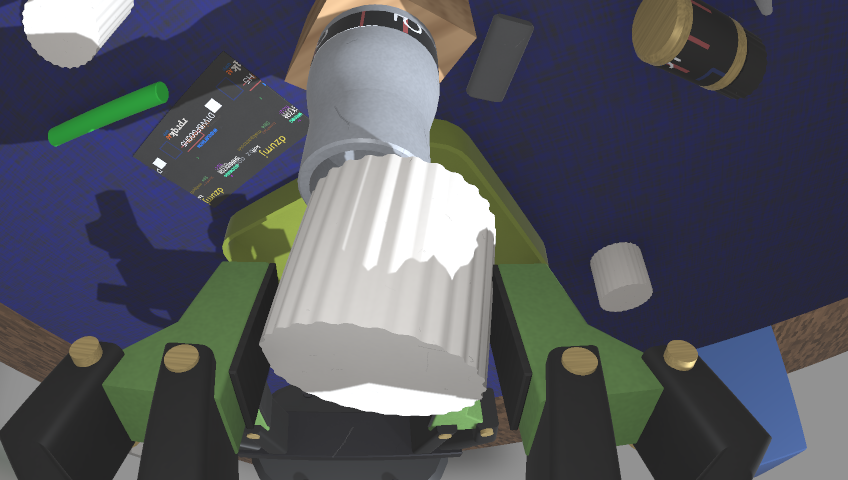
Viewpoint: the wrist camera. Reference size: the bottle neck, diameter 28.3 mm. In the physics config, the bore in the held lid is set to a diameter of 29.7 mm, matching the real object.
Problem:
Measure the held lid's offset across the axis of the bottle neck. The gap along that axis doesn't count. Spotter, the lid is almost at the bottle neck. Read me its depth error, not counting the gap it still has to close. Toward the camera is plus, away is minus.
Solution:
+5.9 mm

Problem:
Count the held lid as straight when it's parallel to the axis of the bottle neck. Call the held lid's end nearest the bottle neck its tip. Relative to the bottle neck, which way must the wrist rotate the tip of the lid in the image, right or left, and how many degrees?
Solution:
Left, 8.7 degrees

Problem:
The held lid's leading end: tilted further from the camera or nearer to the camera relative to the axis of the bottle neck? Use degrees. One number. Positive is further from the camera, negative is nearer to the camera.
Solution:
1.0

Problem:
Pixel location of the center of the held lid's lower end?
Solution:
(401, 225)

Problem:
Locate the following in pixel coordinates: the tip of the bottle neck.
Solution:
(364, 190)

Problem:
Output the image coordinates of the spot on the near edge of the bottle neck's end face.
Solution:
(364, 142)

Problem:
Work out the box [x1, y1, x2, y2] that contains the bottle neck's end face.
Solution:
[300, 142, 428, 229]

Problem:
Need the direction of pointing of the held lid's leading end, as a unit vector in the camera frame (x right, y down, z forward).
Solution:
[0.13, -0.78, 0.62]

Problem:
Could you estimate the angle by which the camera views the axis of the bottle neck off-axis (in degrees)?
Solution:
47.8

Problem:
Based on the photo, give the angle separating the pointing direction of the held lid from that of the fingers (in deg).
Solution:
24.4

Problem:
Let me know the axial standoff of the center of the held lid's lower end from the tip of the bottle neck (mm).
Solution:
13.4

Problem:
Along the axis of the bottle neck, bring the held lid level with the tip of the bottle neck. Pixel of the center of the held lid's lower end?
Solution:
(401, 172)
